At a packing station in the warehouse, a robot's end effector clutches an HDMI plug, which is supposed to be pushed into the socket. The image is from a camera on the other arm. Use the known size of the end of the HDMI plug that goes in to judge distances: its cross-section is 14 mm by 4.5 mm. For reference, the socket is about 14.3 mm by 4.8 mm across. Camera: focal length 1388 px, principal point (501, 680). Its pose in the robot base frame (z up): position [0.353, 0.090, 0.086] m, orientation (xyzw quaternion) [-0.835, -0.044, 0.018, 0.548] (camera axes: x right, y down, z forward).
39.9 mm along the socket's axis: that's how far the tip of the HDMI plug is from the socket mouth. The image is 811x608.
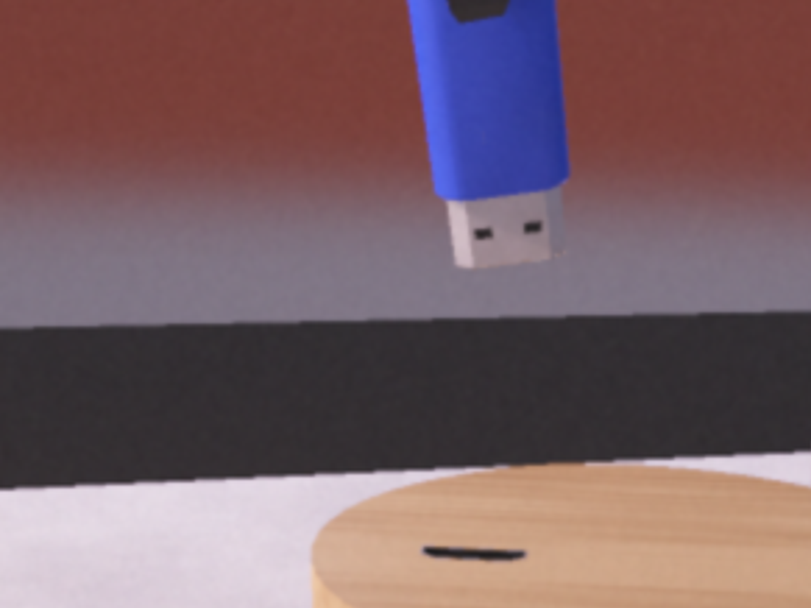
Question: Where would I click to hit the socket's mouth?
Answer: (473, 554)
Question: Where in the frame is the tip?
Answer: (511, 258)
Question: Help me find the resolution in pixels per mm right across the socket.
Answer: 7.2
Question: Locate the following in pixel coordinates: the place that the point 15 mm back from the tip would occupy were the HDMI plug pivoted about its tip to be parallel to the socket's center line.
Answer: (513, 130)
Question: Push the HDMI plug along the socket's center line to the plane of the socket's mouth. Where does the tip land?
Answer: (505, 559)
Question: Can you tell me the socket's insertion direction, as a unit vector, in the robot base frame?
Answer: [0.00, 0.00, -1.00]
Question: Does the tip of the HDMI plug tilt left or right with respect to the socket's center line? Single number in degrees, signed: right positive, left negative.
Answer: 8
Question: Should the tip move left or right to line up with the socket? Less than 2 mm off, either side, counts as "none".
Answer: Left
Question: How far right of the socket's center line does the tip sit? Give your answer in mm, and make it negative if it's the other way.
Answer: 4.4
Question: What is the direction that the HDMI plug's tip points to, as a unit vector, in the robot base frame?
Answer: [0.11, 0.23, -0.97]
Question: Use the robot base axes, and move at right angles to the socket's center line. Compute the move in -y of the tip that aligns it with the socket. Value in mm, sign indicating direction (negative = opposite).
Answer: -1.4
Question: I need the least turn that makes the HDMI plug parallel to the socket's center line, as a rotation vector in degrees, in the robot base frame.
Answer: [-13, 6, 0]
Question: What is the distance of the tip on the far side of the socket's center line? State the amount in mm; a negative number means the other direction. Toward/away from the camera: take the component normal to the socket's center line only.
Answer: -1.8
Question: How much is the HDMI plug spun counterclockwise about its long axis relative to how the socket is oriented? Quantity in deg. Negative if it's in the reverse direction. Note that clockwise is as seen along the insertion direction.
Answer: 7
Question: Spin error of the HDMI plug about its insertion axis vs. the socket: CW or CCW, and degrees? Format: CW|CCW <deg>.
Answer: CCW 7
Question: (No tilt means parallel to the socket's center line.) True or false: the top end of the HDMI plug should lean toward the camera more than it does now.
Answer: False
